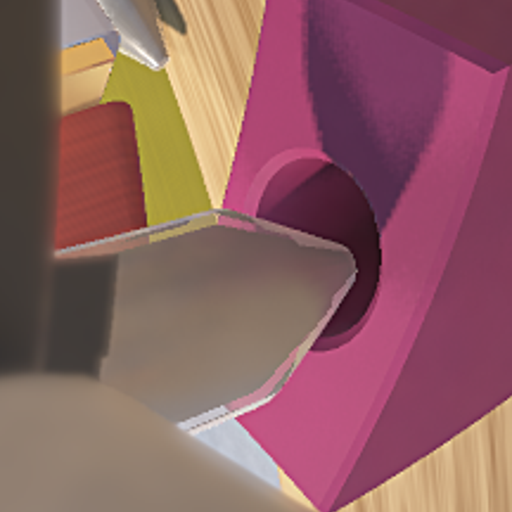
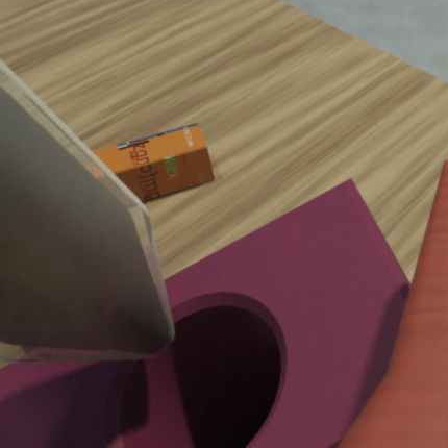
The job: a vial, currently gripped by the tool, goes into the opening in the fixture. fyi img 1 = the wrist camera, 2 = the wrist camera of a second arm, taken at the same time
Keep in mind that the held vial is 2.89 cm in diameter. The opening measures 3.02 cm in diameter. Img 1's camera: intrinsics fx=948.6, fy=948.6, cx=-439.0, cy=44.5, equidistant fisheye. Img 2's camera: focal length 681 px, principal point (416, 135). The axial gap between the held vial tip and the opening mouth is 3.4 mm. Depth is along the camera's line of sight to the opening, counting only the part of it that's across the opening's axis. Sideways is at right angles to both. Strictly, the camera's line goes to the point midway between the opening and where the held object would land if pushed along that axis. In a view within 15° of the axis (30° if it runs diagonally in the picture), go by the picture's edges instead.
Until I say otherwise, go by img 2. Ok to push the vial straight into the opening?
Not yet. Move the vial 1.8 mm toward the bottom of the picture and 10.1 mm nearer to the camera. Then push it straight in.
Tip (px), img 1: (339, 267)
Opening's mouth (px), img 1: (307, 251)
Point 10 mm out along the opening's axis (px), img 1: (268, 265)
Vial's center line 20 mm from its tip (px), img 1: (256, 299)
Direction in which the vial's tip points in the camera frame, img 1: [0.99, -0.11, 0.08]
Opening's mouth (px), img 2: (194, 382)
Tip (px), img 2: (155, 339)
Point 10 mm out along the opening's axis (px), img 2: (163, 359)
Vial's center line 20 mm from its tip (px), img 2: (86, 286)
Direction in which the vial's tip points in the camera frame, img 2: [0.26, 0.63, 0.73]
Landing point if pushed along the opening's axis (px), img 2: (166, 347)
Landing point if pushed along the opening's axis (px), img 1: (352, 262)
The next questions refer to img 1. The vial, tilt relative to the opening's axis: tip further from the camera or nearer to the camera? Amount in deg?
0 degrees
